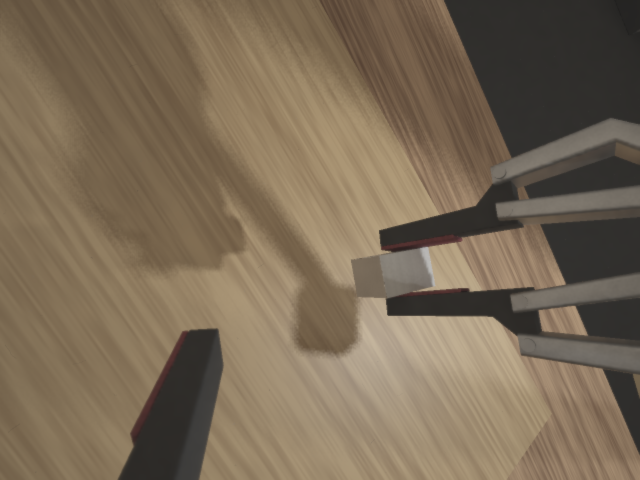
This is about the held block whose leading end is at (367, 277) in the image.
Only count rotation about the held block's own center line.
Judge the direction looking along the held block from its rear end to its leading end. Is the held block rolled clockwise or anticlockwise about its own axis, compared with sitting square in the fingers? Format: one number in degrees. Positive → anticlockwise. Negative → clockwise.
4
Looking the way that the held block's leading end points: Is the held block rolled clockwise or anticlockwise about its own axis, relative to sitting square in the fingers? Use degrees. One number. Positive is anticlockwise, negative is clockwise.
4
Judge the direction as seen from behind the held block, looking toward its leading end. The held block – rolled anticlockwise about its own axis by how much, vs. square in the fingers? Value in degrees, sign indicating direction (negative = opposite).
4
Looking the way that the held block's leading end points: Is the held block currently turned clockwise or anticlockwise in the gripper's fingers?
anticlockwise
